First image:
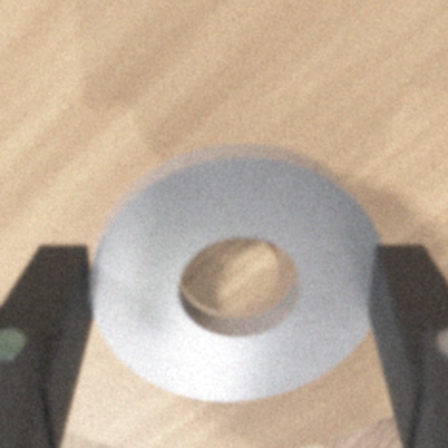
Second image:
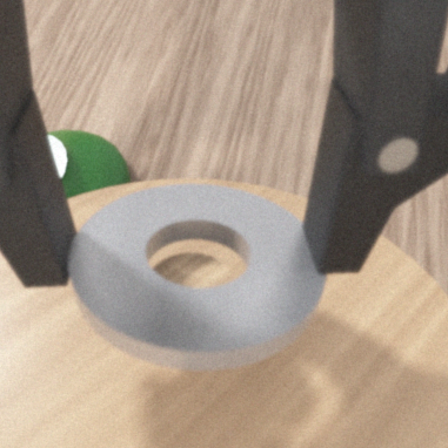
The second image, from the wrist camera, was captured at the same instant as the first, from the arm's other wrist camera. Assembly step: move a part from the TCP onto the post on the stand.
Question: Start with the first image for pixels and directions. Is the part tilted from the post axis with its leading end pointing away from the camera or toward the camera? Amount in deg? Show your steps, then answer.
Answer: If it were straight, the part would be seen about 37° from end-on
It's seen about 36° from end-on
Its rear end leans 37 - 36 = 1° toward the camera, so its leading end points away from the camera
Answer: 1° away
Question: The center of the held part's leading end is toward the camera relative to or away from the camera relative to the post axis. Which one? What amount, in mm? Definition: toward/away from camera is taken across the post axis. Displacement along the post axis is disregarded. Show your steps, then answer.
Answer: The first image: leading end at (237, 270), post at (228, 272)
The second image: leading end at (197, 271), post at (190, 280)
Let g be the gap along the axis, d the offset away from the first image's camera, and s the offset to the right in the first image
s ≈ 1.4 mm
In the first image it looks -0.2 mm out along the axis: 0.61 g + 0.79 d - 0.01 s = -0.2
In the second image it looks 1.7 mm out along the axis: 0.71 g - 0.7 d + 0.04 s = 1.7
Solving: g = 1.2 mm, d = -1.1 mm
Answer: 1.1 mm toward
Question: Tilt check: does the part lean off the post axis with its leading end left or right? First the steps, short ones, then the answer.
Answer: Leading end at (237, 270)
10 mm back along its center line: (242, 312)
If it were straight, that would be at (239, 313)
The difference has a component of 3.1 px right
At about 6.97 px/mm, that's 3.1 / 6.97 = 0.4 mm
Its rear end leans asin(0.4 / 10) = 2° that way, so its leading end points left
Answer: Left
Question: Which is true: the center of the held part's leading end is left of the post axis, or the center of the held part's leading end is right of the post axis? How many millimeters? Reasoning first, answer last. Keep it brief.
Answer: Leading end at (237, 270), post at (228, 272)
Gap along the axis ≈ 1.2 mm
Pushed straight on, it lands at (237, 265)
Its miss has a component of 8.9 px right
Scale that way ≈ 6.33 px/mm
Offset = 8.9 / 6.33 = 1.4 mm
Answer: 1.4 mm right
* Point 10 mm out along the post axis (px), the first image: (230, 314)
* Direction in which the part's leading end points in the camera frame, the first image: [-0.07, -0.42, 0.91]
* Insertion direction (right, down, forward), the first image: [-0.03, -0.44, 0.90]
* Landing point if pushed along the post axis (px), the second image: (197, 276)
